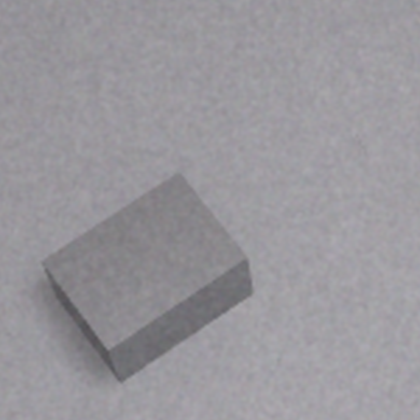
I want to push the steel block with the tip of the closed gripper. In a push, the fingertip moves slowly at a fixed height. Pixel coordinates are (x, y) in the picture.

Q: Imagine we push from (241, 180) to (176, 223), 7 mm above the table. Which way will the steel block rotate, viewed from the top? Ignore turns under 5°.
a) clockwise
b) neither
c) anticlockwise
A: c
